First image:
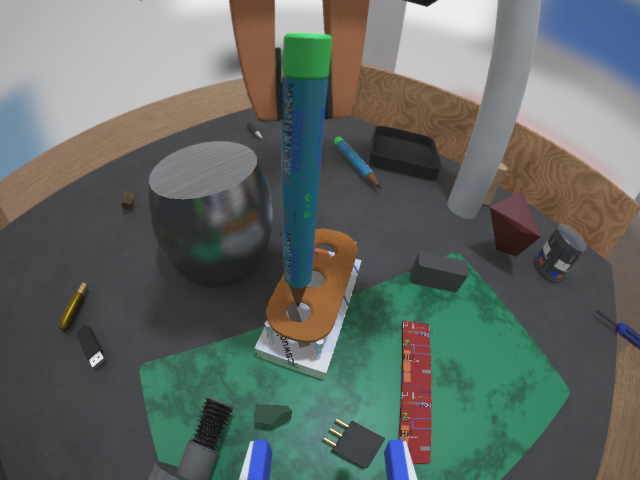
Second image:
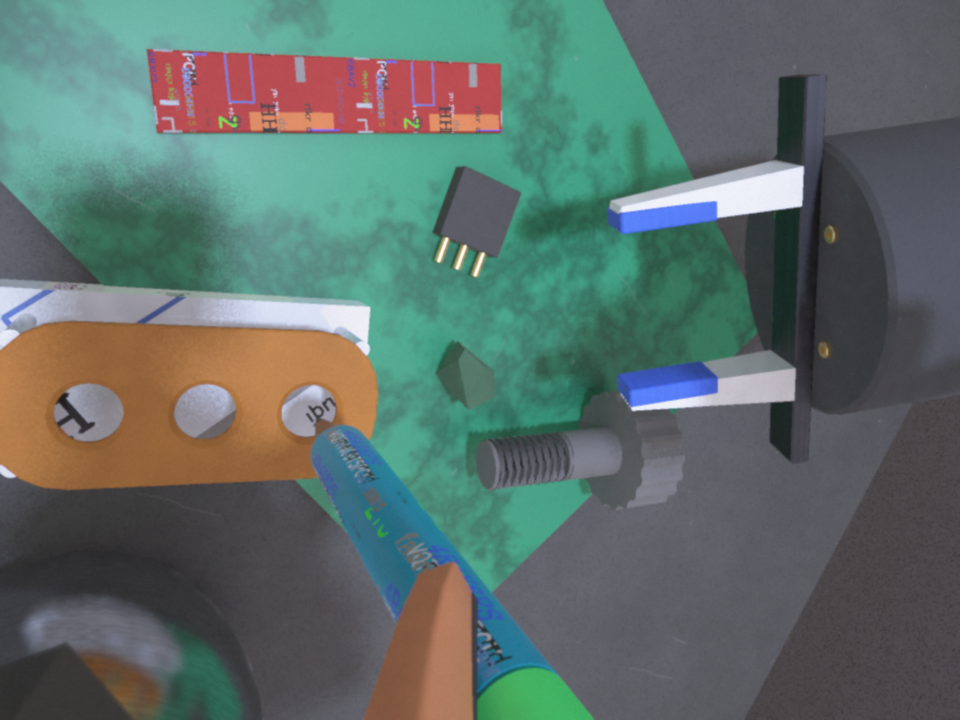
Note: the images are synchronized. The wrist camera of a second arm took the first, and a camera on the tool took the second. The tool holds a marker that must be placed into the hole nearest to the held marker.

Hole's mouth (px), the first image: [298, 309]
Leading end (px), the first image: [297, 306]
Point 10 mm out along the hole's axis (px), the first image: [298, 301]
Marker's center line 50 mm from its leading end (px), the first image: [298, 251]
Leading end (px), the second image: [318, 419]
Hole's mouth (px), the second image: [310, 413]
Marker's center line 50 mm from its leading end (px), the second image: [359, 482]
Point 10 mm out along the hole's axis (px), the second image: [317, 422]
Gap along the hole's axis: 6.0 mm
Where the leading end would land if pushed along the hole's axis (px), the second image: [314, 414]
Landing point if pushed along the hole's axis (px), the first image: [297, 310]
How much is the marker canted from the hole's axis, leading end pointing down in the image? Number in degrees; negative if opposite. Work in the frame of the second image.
0
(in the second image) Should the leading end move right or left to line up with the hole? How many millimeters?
Left, 0.9 mm
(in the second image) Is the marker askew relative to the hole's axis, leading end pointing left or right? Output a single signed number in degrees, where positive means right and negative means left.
+1
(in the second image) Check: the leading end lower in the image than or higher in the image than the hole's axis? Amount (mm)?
Lower, 0.4 mm
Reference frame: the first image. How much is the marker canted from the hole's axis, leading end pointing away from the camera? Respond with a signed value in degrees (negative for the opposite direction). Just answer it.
-1
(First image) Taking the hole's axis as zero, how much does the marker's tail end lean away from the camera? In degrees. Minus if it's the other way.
+1
